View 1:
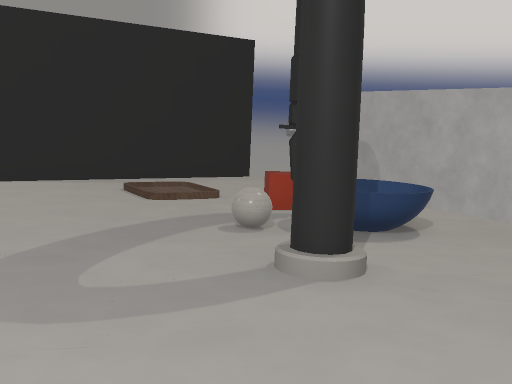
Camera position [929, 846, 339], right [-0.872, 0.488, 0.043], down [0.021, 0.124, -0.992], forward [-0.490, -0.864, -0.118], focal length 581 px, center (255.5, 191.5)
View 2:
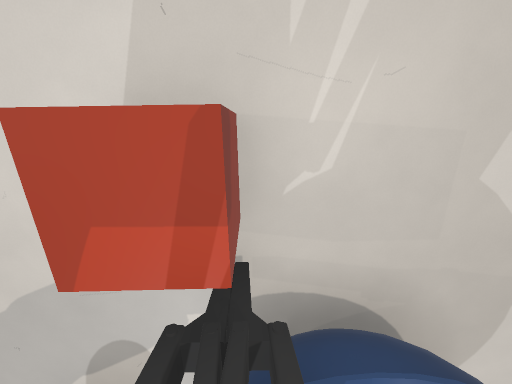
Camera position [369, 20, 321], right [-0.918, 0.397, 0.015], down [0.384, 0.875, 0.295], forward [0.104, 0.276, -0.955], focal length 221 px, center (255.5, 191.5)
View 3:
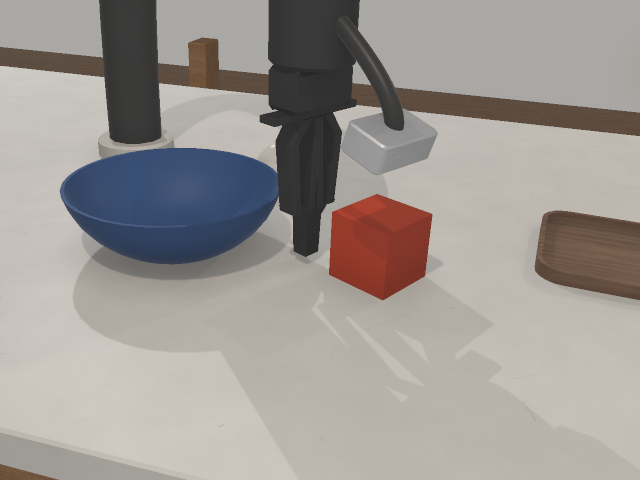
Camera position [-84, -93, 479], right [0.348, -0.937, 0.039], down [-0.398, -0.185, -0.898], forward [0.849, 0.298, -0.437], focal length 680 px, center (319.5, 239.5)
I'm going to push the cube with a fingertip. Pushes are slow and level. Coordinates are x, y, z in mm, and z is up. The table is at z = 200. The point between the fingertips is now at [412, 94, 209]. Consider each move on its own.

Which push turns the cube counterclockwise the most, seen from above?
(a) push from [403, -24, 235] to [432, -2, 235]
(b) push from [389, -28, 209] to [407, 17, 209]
(a)

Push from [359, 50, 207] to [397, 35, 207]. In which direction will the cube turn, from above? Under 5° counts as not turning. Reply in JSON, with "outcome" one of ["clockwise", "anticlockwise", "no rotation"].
{"outcome": "no rotation"}

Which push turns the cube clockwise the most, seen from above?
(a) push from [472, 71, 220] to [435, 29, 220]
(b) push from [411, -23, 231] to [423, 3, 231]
(a)

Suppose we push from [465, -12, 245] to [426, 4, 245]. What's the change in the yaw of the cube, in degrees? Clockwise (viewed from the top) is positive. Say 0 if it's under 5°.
10

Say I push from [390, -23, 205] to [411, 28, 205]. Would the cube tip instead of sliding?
No.

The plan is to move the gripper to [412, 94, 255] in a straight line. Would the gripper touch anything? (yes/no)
no

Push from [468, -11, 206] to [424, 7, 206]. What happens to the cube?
It slides, and turns clockwise by about 20° (seen from above).

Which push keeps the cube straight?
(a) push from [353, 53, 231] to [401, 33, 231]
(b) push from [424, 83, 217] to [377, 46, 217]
(a)

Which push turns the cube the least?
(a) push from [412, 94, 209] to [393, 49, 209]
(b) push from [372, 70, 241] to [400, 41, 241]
(b)

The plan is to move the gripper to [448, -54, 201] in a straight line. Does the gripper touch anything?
Yes.
